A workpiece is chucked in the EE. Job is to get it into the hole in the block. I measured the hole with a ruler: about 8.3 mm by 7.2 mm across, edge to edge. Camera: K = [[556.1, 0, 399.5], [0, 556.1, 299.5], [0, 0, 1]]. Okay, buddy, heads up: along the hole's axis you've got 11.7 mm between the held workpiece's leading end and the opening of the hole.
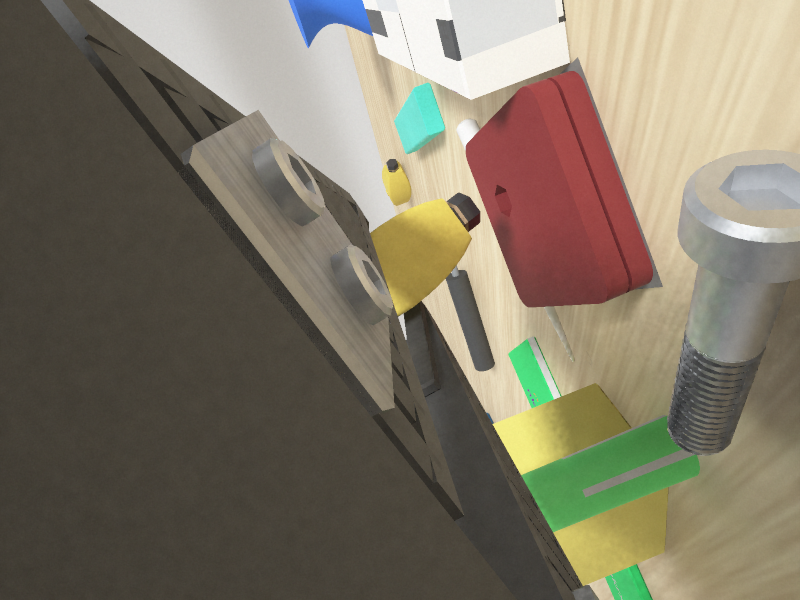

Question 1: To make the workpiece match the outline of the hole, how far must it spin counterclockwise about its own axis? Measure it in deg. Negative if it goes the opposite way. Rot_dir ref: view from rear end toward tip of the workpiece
2

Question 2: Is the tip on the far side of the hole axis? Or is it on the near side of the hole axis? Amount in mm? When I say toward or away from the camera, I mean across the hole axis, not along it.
9.3 mm to the near side

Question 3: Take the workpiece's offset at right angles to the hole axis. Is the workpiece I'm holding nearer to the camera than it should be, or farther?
It's nearer than it should be.

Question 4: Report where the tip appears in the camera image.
(470, 207)

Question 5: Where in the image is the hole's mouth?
(503, 200)

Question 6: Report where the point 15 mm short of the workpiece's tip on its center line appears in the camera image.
(415, 249)

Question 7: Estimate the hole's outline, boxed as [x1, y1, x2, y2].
[494, 184, 511, 216]

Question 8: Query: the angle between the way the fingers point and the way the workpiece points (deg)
69

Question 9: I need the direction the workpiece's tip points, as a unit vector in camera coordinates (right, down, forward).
[0.77, -0.61, 0.17]

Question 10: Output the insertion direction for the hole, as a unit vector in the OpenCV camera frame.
[0.91, -0.36, 0.18]

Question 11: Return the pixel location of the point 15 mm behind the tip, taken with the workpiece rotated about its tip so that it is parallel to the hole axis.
(405, 230)

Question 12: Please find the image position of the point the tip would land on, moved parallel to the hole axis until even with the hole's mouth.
(518, 189)

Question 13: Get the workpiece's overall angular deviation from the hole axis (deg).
17
